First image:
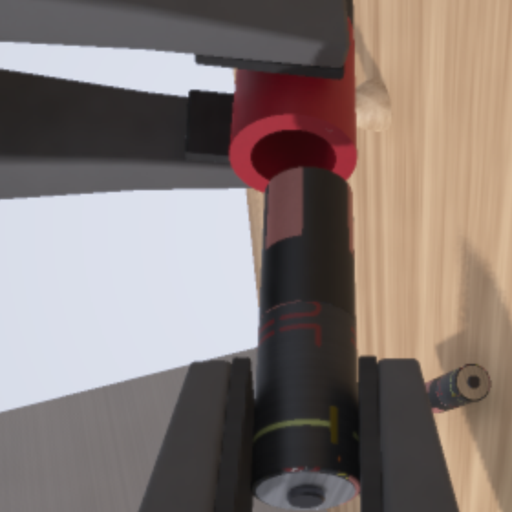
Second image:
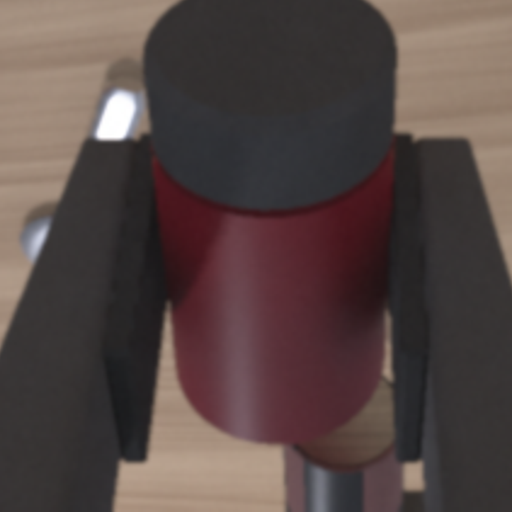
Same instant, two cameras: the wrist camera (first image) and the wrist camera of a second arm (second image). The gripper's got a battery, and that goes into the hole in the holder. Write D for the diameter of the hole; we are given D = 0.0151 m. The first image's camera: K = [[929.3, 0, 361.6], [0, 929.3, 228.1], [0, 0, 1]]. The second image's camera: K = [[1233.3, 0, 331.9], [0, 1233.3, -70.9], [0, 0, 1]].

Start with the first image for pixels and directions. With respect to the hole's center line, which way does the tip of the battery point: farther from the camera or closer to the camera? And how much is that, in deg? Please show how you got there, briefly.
If it were straight, the battery would be seen about 51° from end-on
It's seen about 51° from end-on
Its tail end leans 51 - 51 = 0°
So: 0 degrees

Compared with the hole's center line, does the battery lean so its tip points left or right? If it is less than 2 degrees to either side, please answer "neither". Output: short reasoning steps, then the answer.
Tip at [308, 194]
50 mm back along its center line: [305, 492]
If it were straight, that would be at [303, 493]
The difference has a component of 1.9 px right
At about 7.72 px/mm, that's 1.9 / 7.72 = 0.2 mm
Its tail end leans asin(0.2 / 50) = 0° that way
So: neither

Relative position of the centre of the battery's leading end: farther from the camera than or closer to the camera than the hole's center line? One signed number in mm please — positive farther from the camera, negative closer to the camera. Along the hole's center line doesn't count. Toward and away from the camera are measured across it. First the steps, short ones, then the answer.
The first image: tip at [308, 194], hole at [293, 158]
The second image: tip at [344, 413], hole at [280, 350]
Let g be the gap along the axis, d the offset away from the first image's camera, and s the offset to the right in the first image
s ≈ 2.7 mm
In the first image it looks 5.6 mm out along the axis: 0.75 g + 0.66 d - 0.01 s = 5.6
In the second image it looks 7.0 mm across the axis (right is positive): -0.98 d + 0.21 s = 7.0
Solving: g = 13.3 mm, d = -6.6 mm
So: -6.6

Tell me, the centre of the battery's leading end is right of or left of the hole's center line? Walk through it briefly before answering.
Tip at [308, 194], hole at [293, 158]
Gap along the axis ≈ 13.3 mm
Pushed straight in, it lands at [309, 133]
Its miss has a component of 15.6 px right
Scale that way ≈ 5.77 px/mm
Offset = 15.6 / 5.77 = 2.7 mm
So: right
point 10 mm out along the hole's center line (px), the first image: [292, 203]
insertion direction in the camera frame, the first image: [-0.02, -0.80, 0.60]
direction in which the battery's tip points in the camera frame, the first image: [-0.03, -0.79, 0.61]
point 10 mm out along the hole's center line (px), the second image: [282, 408]
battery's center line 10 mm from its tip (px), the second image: [344, 465]
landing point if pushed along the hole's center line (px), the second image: [344, 337]
